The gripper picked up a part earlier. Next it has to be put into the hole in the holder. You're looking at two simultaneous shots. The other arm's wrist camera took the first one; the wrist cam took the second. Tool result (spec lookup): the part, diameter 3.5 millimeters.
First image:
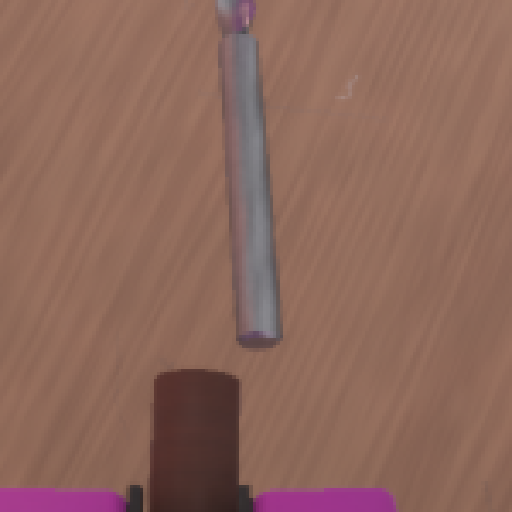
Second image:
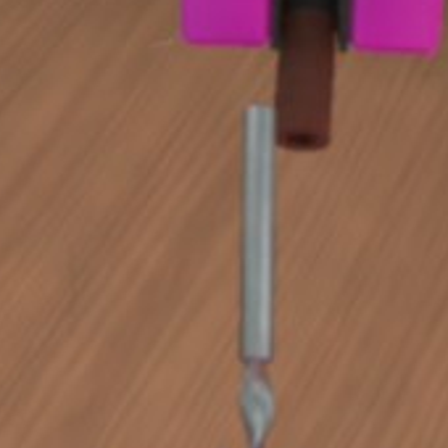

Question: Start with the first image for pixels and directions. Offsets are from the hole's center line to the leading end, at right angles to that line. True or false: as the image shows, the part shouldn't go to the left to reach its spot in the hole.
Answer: False
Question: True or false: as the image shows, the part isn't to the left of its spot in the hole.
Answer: True
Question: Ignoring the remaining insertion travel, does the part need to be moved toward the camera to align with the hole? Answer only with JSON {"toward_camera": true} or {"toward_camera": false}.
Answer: {"toward_camera": false}
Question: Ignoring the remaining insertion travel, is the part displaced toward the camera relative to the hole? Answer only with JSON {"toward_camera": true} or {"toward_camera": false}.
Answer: {"toward_camera": true}
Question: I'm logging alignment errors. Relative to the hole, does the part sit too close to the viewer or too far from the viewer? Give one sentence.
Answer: It sits too close to the viewer.
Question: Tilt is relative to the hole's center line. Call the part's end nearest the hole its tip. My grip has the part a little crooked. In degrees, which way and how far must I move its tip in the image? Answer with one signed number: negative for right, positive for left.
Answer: 4°
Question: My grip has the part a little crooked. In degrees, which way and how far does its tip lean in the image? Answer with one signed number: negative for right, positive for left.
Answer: -4°
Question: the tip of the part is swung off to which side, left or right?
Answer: right
